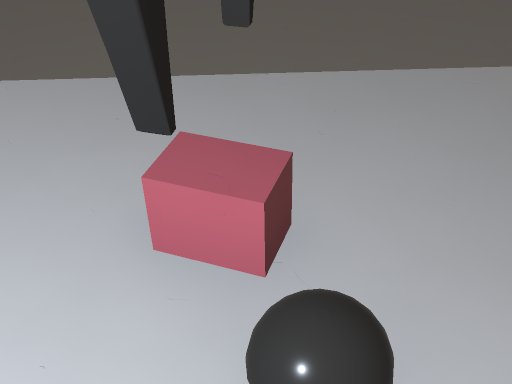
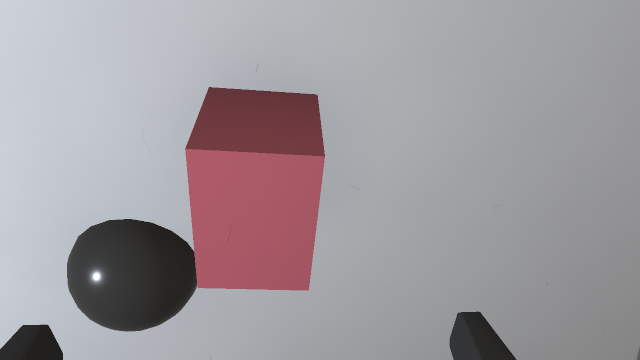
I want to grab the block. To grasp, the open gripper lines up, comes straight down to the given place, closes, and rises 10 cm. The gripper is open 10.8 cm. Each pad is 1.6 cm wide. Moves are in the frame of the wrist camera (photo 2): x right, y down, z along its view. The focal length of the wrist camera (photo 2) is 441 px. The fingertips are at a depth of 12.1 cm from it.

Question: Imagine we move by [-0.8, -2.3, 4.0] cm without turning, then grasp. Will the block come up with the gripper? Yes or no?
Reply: No
